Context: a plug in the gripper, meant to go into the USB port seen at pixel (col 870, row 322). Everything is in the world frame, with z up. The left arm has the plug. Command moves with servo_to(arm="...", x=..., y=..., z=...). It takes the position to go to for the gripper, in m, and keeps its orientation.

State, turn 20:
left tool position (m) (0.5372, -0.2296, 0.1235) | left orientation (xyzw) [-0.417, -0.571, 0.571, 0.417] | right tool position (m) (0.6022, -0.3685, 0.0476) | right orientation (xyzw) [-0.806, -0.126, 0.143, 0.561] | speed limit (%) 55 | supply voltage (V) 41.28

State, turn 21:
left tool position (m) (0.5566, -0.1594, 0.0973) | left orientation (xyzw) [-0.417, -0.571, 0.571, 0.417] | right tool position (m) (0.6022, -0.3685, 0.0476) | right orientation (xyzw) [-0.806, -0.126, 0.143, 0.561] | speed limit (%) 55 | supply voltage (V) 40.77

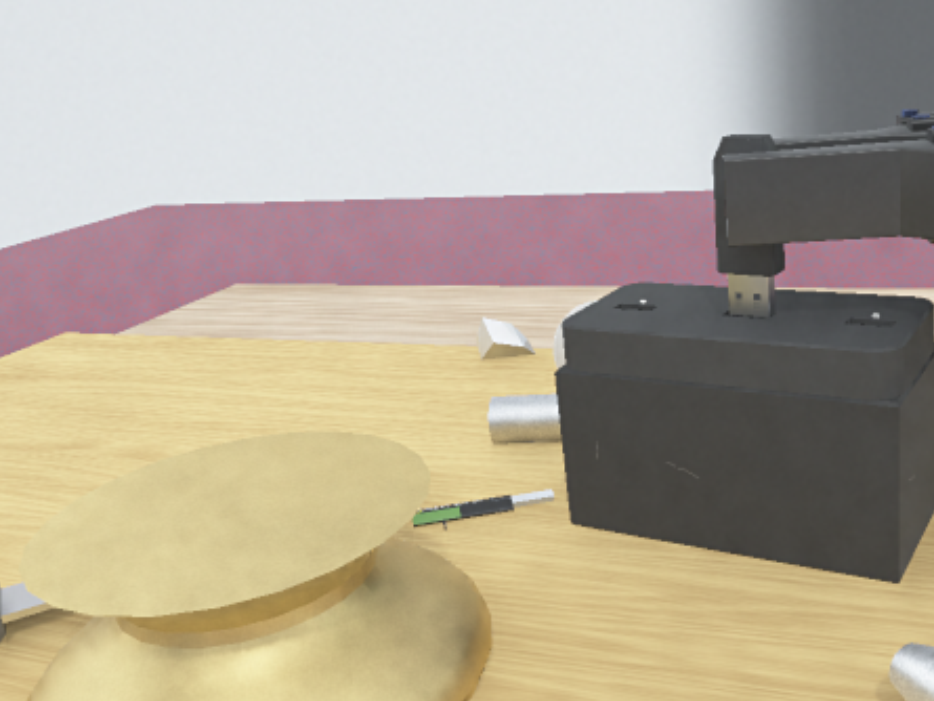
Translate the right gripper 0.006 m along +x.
servo_to(arm="right", x=0.6082, y=-0.3685, z=0.0476)
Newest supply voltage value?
40.77 V
